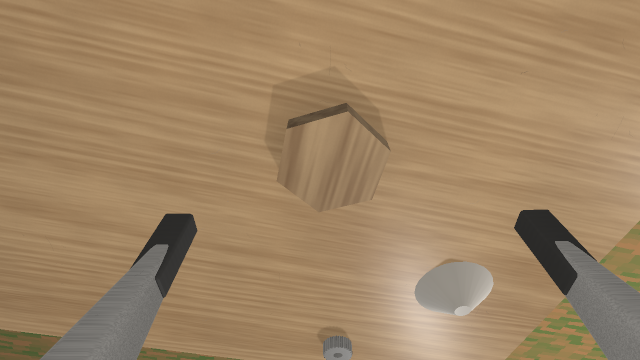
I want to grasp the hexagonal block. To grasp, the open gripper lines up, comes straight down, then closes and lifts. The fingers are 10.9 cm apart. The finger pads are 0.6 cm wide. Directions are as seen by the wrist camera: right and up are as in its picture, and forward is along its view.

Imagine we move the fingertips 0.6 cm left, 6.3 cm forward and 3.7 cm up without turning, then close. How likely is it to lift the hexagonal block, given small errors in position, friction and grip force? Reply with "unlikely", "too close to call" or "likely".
too close to call
